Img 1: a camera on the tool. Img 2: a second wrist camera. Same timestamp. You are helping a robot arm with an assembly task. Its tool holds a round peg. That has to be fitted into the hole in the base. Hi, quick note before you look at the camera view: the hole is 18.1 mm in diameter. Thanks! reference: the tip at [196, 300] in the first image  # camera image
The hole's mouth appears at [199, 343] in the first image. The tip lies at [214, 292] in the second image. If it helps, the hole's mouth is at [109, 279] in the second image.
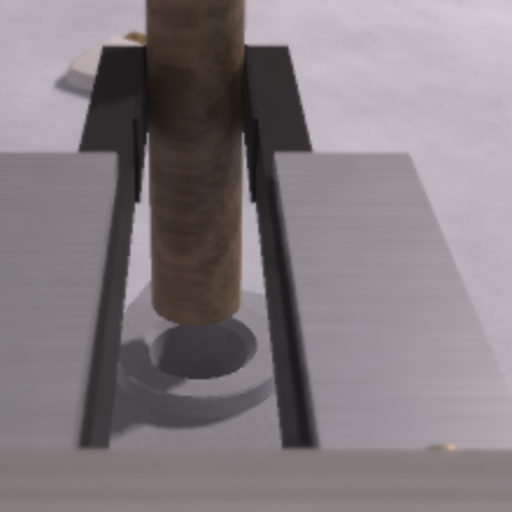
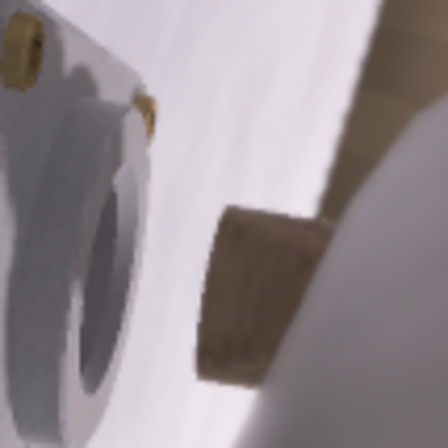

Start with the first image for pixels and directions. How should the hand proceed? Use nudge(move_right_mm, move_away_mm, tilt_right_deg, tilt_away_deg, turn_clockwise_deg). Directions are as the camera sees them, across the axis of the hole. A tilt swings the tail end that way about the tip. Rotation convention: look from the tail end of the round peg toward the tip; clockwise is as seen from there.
nudge(0.5, 0.2, 0, 0, 0)
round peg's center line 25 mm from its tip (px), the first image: [195, 174]
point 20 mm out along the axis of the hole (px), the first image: [199, 247]
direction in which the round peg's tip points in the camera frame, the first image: [0.00, 0.93, 0.36]
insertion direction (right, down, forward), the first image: [0.00, 0.93, 0.36]
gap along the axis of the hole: 9 mm
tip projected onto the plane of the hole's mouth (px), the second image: [110, 274]
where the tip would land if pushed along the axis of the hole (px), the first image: [196, 344]
